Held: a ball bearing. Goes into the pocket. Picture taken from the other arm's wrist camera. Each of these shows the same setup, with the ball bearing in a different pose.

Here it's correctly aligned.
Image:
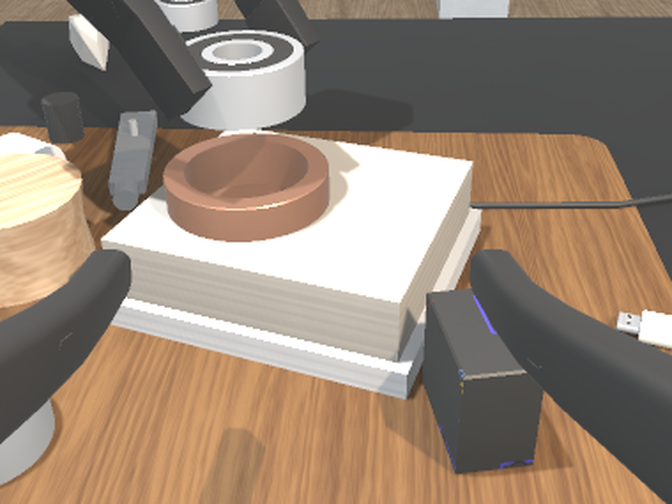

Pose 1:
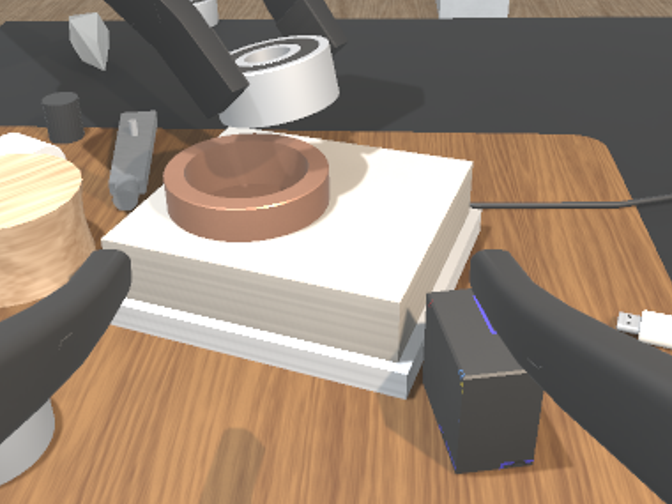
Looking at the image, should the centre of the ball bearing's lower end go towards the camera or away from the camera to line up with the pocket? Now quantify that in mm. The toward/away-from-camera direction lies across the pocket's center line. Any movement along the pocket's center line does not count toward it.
12.4 mm towards
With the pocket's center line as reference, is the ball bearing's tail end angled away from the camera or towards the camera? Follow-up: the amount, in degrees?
6° away
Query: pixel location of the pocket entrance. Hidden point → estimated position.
(246, 167)

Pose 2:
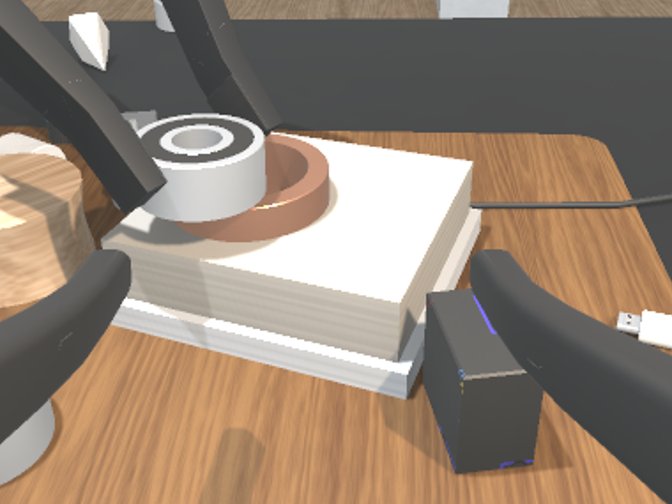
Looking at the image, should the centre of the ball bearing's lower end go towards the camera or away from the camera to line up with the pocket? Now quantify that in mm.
16.3 mm away
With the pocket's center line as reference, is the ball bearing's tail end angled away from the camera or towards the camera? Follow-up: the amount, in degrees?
1° away
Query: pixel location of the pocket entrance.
(246, 167)

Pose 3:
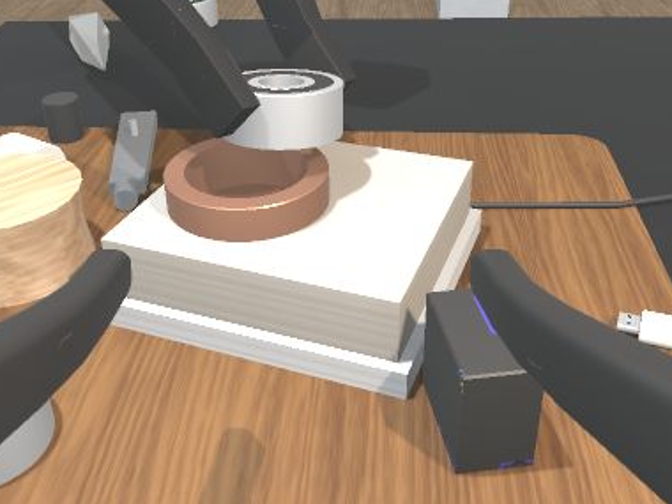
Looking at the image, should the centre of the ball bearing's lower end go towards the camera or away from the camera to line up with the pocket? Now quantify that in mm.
9.5 mm towards
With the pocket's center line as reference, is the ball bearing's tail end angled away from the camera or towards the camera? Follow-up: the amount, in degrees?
9° away
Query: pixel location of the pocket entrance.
(246, 167)

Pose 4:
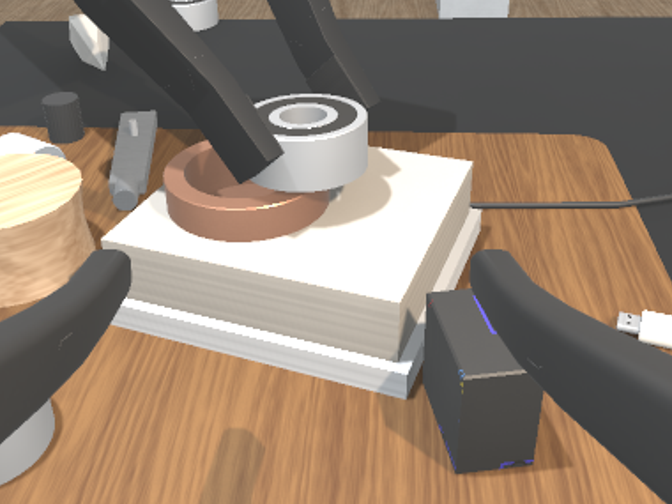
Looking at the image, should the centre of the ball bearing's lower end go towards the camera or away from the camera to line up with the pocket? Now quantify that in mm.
2.4 mm away
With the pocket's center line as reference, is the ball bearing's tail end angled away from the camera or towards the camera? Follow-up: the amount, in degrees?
3° away
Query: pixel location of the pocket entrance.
(246, 167)

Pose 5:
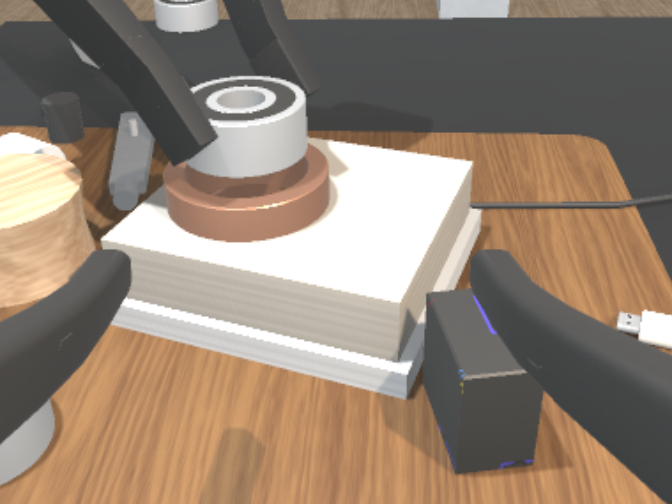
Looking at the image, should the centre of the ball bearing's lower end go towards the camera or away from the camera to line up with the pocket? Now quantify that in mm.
0.1 mm away
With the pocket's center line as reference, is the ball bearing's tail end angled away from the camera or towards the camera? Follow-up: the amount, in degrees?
0°
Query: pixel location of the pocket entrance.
(246, 167)
